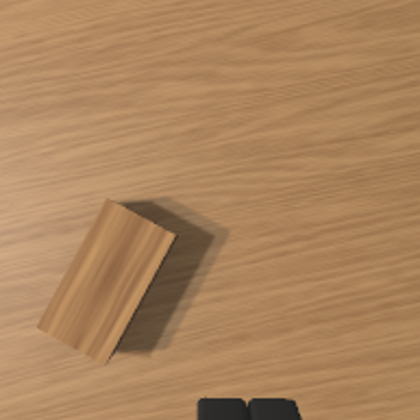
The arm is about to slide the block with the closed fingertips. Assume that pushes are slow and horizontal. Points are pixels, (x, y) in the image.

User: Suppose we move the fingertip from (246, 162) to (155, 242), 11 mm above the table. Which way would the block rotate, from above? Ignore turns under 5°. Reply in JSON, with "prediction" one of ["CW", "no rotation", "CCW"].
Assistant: {"prediction": "no rotation"}
